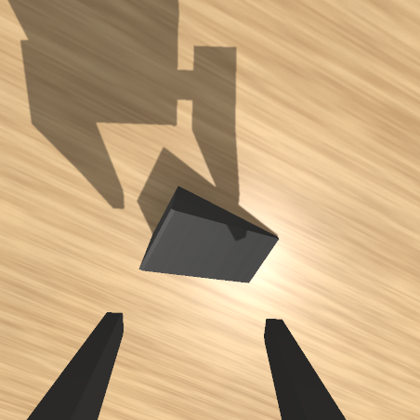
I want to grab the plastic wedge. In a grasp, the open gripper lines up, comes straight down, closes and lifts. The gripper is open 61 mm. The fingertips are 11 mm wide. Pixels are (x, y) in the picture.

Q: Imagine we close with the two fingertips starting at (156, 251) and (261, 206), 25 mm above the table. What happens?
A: A finger hits the plastic wedge on the way in.
